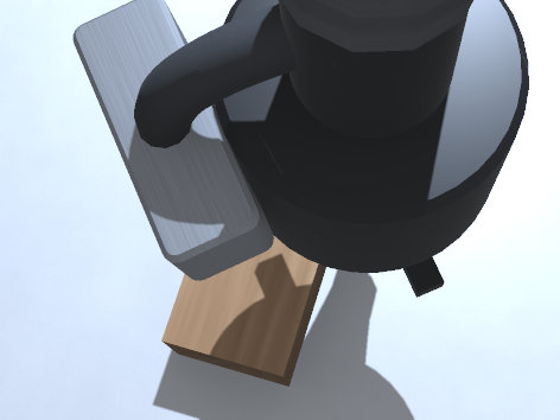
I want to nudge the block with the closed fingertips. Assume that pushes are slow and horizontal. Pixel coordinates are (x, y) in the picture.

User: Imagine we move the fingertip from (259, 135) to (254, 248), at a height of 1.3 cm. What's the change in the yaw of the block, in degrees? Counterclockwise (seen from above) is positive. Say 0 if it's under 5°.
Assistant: 0
